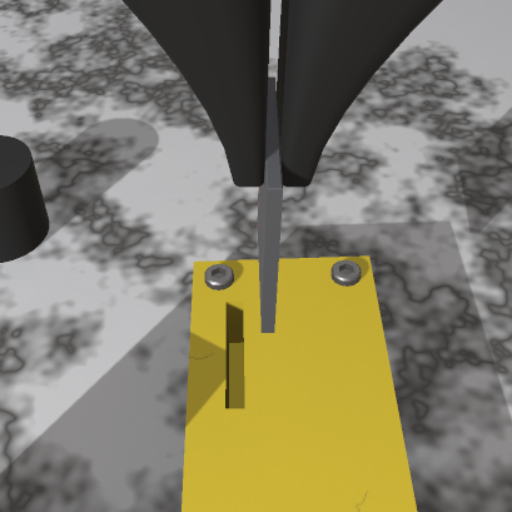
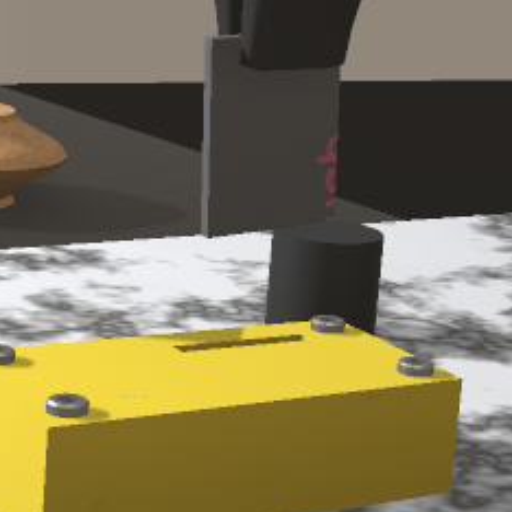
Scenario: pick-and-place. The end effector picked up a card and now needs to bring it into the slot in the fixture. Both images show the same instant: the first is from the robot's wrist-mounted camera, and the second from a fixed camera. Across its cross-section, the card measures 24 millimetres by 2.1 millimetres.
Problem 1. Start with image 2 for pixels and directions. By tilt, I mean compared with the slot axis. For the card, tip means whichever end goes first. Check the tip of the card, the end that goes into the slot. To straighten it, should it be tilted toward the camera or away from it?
Toward the camera
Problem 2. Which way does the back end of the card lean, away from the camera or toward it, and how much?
Toward the camera, 4 degrees.
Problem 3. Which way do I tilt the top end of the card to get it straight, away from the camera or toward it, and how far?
Away from the camera, 4 degrees
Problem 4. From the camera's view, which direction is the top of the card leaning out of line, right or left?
Left
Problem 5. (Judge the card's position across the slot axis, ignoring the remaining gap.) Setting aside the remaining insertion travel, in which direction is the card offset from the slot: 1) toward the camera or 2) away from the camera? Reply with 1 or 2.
1
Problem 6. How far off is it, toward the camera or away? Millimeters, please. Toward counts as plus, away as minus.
+5 mm
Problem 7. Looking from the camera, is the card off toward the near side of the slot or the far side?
Near side
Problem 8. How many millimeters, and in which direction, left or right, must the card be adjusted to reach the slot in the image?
3 mm, left
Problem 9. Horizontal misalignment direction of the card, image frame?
right
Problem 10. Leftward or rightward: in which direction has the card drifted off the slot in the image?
Rightward
